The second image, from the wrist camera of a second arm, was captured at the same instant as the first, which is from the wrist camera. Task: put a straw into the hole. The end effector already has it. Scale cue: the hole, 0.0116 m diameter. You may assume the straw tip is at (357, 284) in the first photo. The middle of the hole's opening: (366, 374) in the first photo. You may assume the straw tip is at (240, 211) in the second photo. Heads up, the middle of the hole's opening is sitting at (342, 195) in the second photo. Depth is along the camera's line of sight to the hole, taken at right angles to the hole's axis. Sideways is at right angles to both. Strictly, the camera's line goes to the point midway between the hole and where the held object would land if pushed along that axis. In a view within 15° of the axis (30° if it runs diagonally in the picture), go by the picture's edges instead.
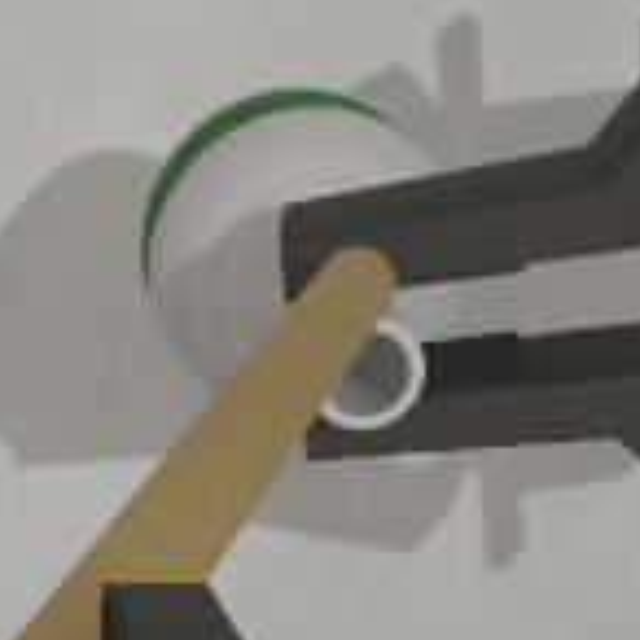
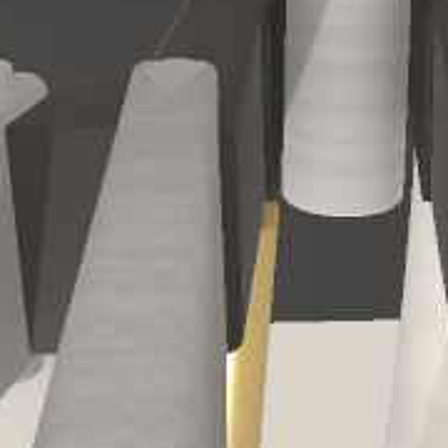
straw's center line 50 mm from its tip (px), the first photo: (267, 406)
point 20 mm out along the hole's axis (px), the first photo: (396, 425)
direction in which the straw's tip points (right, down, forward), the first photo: [0.34, -0.43, 0.83]
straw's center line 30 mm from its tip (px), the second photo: (231, 373)
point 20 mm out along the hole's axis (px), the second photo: (338, 342)
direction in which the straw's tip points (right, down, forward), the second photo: [0.10, -0.87, -0.48]
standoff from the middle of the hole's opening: 2.6 mm
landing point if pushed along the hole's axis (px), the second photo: (241, 192)
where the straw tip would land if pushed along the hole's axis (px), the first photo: (354, 279)
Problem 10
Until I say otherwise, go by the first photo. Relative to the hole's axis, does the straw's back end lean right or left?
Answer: left
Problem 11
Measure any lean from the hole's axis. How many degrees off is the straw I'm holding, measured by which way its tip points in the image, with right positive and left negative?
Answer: 17°
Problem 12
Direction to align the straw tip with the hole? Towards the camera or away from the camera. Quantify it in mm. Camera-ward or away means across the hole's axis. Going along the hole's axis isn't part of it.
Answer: away, 12.0 mm
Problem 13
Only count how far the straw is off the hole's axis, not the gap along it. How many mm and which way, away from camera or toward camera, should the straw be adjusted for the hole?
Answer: 12.0 mm away from the camera.
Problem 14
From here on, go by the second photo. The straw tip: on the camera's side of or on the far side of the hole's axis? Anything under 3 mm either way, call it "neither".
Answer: neither
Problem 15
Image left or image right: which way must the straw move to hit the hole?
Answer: Image right
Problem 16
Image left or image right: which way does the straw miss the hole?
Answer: Image left
